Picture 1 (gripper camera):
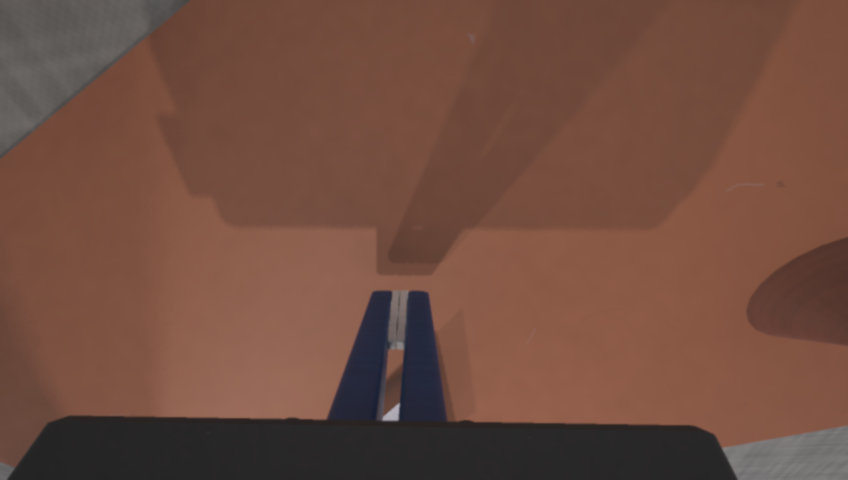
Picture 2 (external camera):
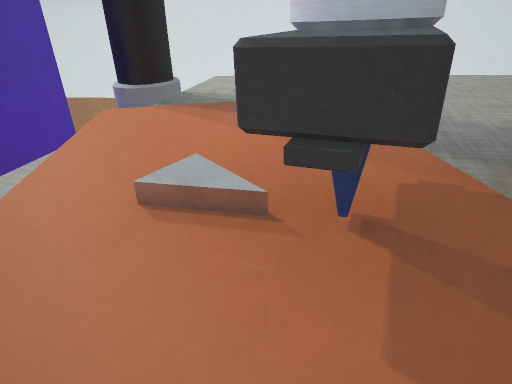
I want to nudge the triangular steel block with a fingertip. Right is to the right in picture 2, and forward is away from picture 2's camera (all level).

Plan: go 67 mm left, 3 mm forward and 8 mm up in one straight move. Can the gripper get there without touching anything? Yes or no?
No
